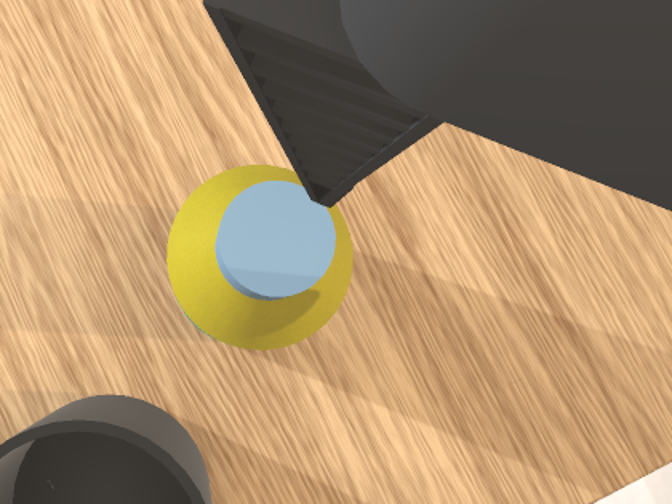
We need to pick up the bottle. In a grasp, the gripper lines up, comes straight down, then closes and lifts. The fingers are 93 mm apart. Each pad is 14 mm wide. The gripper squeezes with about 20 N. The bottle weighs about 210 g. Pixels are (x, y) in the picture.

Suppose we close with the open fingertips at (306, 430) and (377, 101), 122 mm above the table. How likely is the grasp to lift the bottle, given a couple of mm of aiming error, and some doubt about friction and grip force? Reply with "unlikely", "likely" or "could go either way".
unlikely
